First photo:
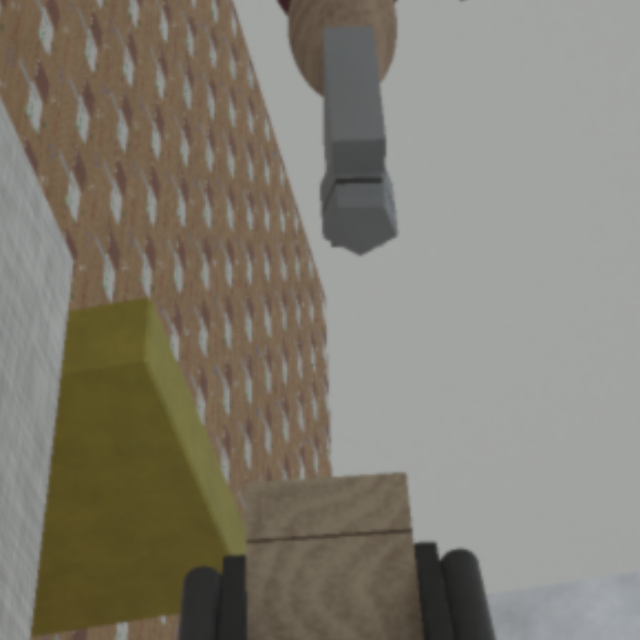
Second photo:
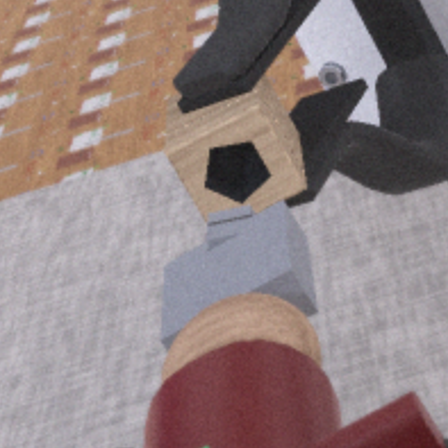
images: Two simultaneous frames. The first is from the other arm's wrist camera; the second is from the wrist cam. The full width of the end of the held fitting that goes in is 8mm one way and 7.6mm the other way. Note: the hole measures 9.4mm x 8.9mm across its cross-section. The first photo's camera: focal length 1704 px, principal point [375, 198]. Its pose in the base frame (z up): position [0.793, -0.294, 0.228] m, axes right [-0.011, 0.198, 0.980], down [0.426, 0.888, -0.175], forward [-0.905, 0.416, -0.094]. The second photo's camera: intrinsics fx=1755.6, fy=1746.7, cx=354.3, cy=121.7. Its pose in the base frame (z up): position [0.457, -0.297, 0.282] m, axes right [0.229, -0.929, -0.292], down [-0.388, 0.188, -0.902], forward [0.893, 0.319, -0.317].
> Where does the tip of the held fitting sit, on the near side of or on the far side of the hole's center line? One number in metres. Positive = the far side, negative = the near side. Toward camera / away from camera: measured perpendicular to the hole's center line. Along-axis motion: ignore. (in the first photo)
-0.002
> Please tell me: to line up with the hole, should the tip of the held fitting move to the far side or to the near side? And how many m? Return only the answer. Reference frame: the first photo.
0.002 m to the far side
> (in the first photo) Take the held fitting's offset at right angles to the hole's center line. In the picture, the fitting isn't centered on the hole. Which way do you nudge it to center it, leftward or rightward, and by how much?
Leftward, 5 mm
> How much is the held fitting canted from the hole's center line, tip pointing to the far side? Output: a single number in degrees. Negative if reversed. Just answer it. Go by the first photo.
0
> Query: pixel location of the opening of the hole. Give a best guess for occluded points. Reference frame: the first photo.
[328, 524]
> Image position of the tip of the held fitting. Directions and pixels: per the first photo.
[361, 229]
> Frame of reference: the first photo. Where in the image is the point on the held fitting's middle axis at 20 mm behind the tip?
[349, 107]
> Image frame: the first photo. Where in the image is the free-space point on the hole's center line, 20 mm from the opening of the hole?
[318, 359]
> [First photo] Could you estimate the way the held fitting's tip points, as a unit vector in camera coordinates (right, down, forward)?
[0.07, 0.68, -0.73]
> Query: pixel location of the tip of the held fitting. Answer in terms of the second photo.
[235, 233]
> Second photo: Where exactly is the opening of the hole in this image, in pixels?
[236, 171]
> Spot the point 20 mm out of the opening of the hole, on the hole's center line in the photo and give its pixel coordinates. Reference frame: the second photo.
[238, 226]
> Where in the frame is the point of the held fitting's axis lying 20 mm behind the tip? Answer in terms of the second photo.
[238, 306]
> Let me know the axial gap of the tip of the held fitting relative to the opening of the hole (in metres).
0.036
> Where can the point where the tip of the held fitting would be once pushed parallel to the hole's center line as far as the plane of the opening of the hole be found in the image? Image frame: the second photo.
[231, 132]
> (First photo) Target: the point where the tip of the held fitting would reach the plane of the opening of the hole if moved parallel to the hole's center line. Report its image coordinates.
[386, 506]
